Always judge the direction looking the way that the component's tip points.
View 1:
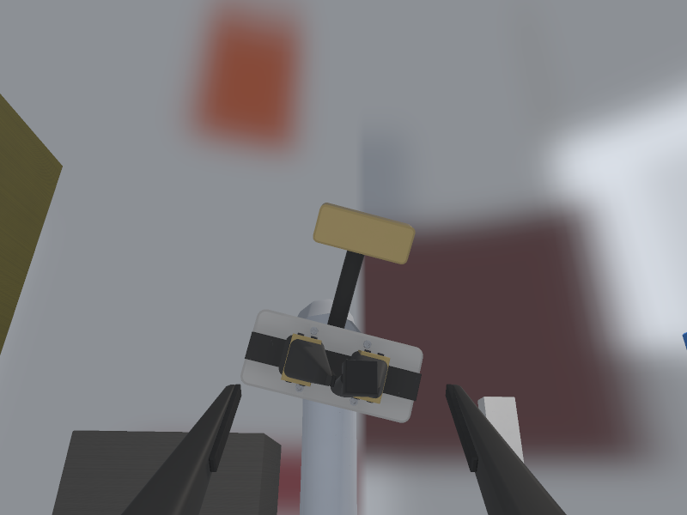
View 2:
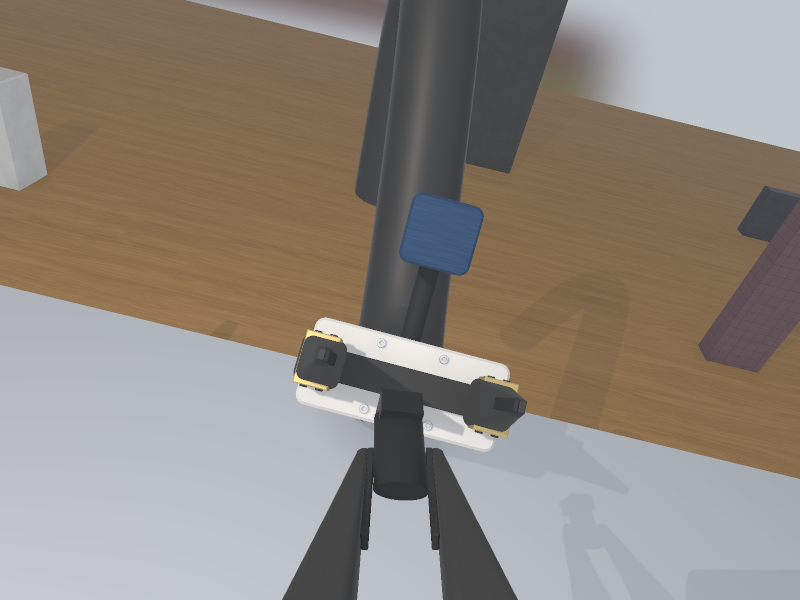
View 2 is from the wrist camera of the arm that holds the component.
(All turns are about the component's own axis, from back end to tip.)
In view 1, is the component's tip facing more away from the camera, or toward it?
Toward
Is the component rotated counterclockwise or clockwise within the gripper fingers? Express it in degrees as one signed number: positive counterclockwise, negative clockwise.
-11
